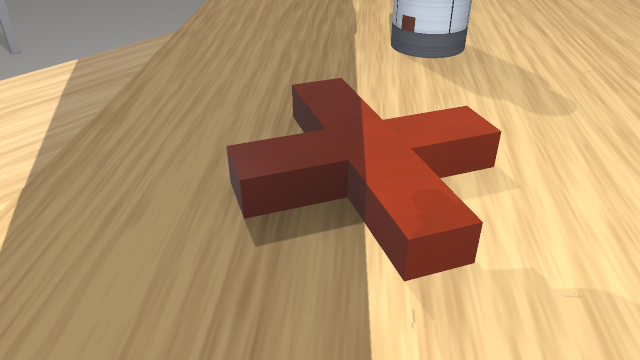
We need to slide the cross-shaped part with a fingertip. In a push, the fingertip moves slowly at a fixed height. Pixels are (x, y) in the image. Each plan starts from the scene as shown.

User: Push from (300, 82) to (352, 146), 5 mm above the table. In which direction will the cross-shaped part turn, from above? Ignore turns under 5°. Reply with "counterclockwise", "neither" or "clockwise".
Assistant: neither

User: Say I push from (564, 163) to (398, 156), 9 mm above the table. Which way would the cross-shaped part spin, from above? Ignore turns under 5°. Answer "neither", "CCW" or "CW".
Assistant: CCW

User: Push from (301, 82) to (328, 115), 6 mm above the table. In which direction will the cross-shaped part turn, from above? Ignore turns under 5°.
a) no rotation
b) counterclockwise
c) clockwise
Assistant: a

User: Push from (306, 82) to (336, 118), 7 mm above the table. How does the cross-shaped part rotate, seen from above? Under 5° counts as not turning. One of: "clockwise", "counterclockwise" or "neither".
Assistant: neither

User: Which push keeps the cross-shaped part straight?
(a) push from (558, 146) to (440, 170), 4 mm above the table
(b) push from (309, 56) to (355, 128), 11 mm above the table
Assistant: (b)
